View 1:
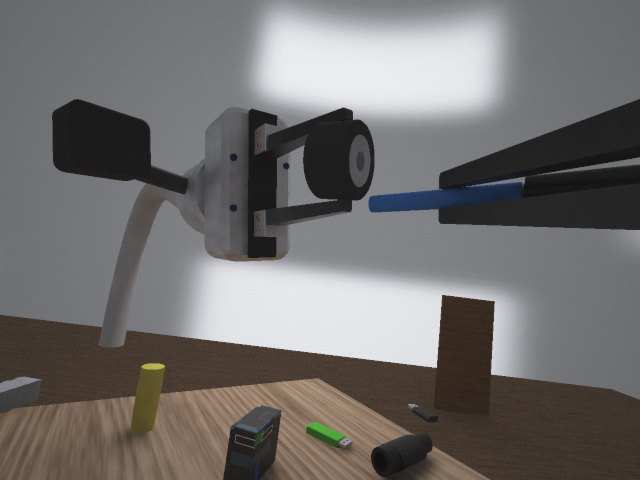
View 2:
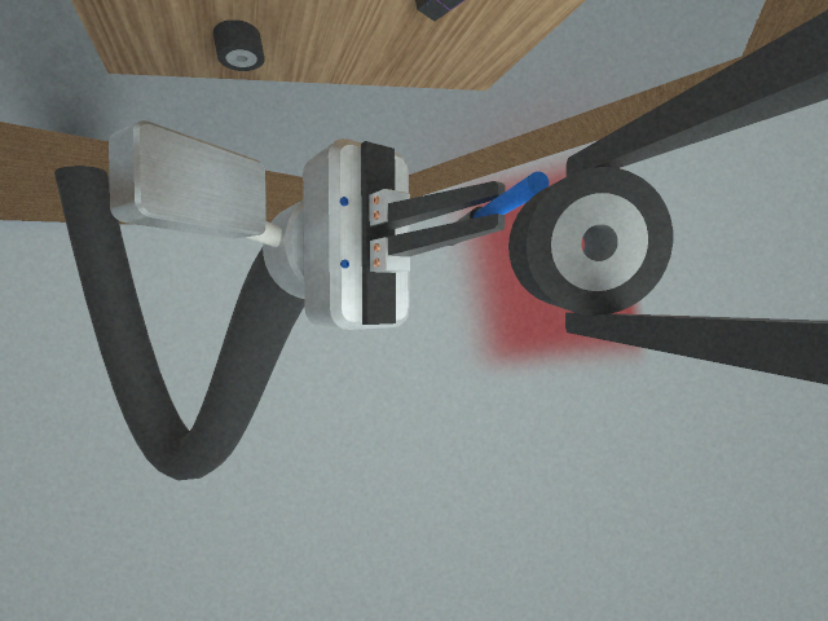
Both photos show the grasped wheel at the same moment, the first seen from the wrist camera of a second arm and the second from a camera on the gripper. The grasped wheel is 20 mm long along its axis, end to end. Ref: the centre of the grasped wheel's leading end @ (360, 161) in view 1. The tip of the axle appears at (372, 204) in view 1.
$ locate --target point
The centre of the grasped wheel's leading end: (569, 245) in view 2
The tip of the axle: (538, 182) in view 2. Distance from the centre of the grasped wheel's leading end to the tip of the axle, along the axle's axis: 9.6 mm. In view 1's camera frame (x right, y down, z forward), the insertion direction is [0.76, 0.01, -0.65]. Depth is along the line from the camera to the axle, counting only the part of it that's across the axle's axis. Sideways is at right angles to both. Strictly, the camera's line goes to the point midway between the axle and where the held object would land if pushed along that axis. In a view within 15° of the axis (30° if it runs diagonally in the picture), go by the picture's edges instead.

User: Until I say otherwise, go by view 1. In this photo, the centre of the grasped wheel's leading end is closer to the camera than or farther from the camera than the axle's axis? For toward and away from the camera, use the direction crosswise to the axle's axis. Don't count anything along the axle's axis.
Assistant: Farther

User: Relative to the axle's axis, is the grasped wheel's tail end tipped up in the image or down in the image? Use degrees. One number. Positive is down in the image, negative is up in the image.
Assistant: -8

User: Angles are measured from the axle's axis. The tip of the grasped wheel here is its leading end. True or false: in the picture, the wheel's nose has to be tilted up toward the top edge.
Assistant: True

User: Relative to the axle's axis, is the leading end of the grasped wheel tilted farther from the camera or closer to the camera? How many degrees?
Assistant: 8° farther
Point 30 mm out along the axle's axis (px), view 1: (319, 208)
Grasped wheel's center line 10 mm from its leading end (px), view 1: (341, 161)
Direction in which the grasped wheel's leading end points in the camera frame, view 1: [0.85, 0.11, -0.51]
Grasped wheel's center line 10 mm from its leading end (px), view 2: (583, 244)
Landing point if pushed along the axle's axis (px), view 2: (552, 249)
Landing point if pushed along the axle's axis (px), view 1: (378, 158)
